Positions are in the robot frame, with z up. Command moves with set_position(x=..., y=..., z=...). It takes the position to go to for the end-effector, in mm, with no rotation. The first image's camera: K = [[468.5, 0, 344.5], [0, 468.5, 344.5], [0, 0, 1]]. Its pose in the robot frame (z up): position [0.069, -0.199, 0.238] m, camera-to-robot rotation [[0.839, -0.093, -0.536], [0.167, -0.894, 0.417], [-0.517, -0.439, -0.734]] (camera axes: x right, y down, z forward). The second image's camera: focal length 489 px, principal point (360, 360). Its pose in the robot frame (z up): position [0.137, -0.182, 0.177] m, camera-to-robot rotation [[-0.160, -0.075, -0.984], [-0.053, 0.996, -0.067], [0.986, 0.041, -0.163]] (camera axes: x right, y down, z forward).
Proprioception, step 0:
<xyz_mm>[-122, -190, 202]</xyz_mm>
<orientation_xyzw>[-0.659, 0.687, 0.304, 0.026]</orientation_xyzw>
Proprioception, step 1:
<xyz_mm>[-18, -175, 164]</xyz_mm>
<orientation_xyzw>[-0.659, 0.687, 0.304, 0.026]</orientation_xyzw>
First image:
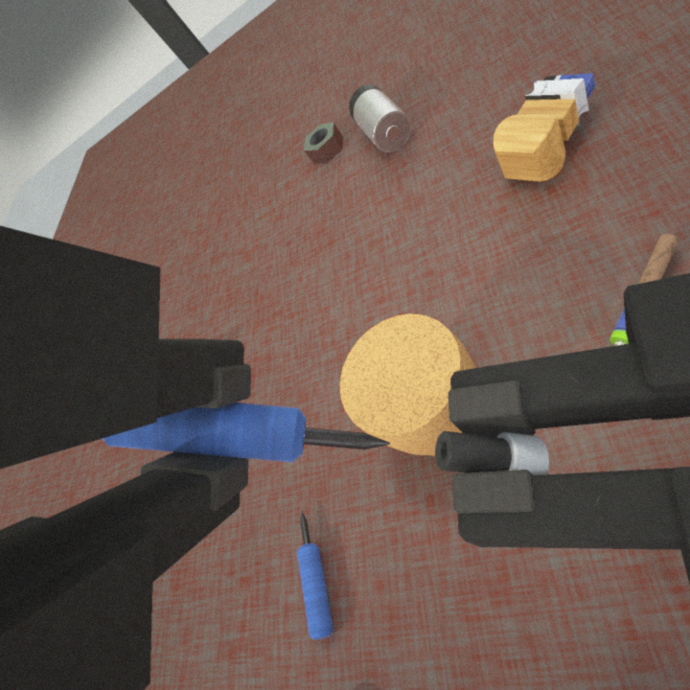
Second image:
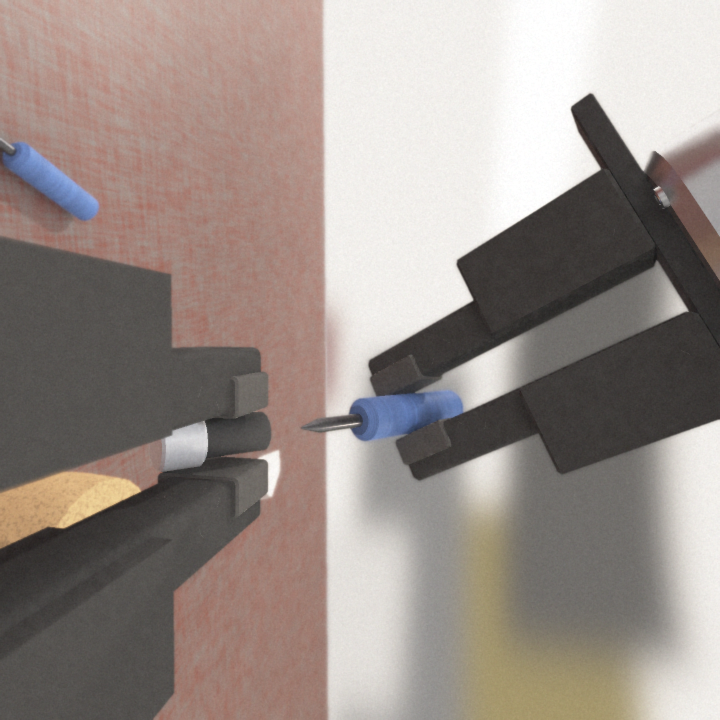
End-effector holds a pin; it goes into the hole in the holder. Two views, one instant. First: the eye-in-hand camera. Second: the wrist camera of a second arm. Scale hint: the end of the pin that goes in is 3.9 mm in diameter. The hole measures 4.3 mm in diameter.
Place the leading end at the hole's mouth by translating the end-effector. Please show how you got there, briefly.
Now at [-18, -175, 164]
Move by [11, 0, -6]
x: -18 + 11 = -7
y: -175 + 0 = -175
z: 164 - 6 = 158
So: set_position(x=-7, y=-175, z=158)
